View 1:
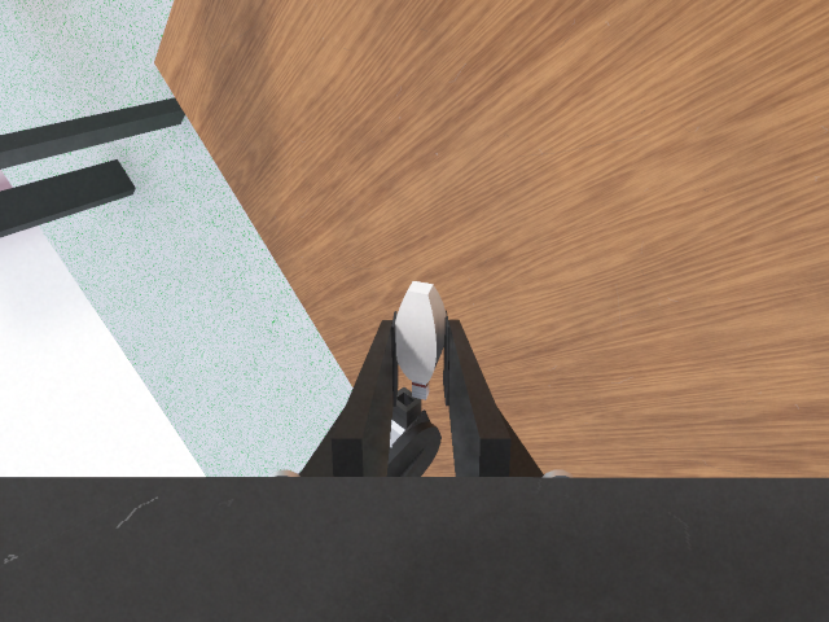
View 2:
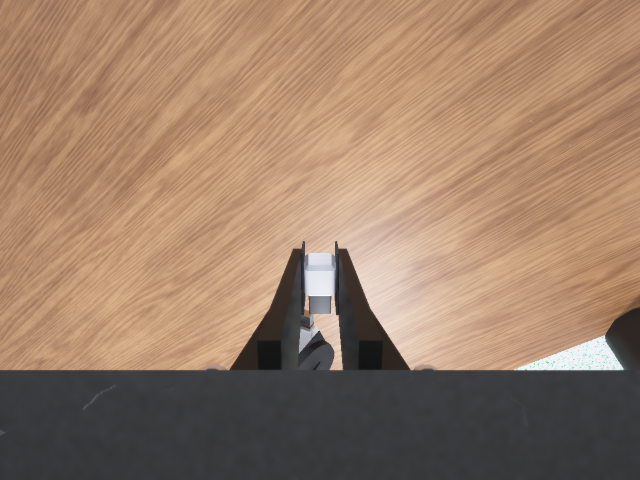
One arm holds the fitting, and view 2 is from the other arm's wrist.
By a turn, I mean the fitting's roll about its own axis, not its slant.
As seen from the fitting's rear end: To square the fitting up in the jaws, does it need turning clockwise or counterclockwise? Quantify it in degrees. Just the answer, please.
Counterclockwise, 18°

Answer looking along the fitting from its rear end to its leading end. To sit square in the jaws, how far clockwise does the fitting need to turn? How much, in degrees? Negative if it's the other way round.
-18
